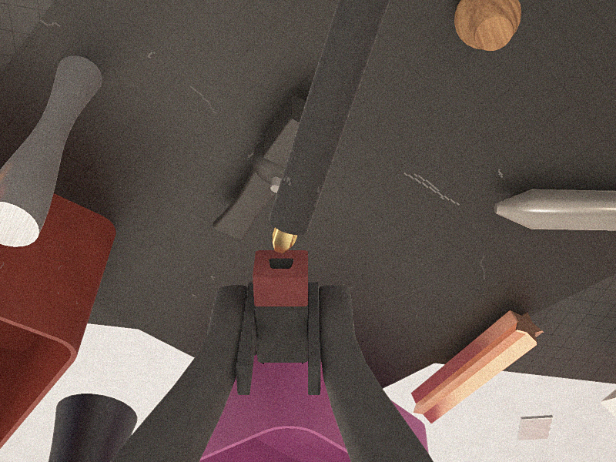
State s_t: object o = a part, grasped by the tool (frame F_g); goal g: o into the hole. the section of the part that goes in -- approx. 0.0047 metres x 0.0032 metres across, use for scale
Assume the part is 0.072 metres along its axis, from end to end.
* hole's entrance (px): (281, 263)
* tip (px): (279, 250)
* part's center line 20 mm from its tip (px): (309, 161)
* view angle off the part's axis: 60°
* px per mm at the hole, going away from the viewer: 2.9
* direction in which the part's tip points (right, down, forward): [-0.30, 0.83, 0.46]
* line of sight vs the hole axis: 55°
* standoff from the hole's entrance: 2.9 mm
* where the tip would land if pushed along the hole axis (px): (279, 262)
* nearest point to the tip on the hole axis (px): (280, 251)
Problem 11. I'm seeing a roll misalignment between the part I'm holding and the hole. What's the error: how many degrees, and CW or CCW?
9° CW
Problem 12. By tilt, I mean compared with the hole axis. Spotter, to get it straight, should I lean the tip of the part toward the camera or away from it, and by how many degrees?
Away from the camera, 3°
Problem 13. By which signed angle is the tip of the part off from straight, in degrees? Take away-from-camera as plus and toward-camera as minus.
-3°
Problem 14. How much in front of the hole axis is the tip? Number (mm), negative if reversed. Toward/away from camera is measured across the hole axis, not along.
-0.4
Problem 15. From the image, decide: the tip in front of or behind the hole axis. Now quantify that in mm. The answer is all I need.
0.4 mm behind
